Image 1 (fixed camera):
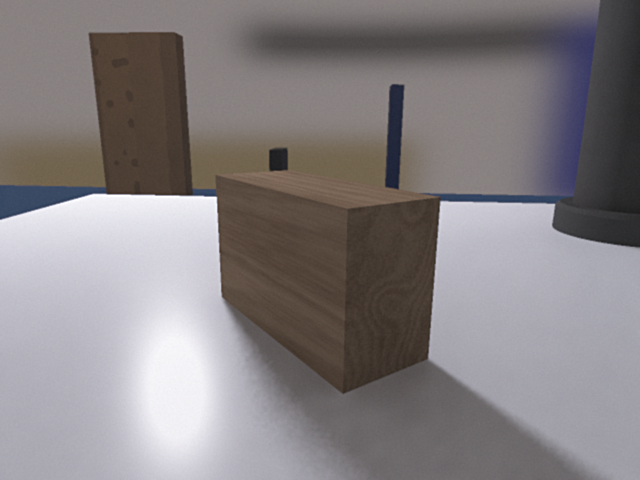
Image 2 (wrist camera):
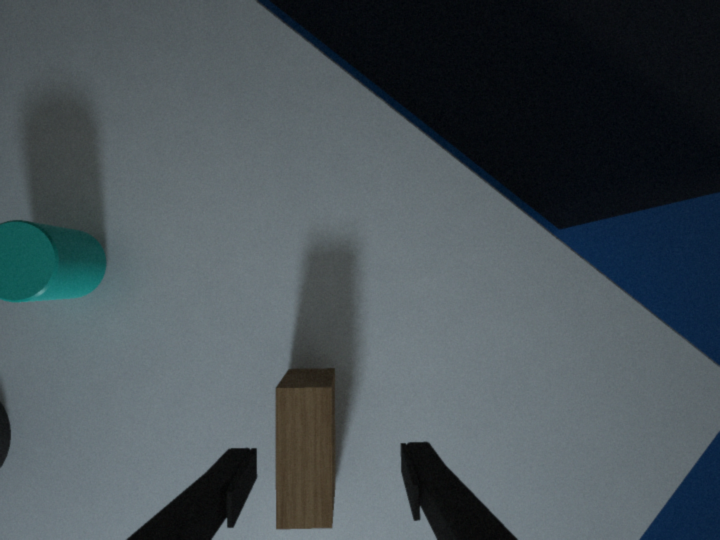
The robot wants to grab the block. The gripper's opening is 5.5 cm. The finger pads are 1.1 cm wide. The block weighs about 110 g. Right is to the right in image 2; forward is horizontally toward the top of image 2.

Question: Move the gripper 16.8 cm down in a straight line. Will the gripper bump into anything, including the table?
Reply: Yes
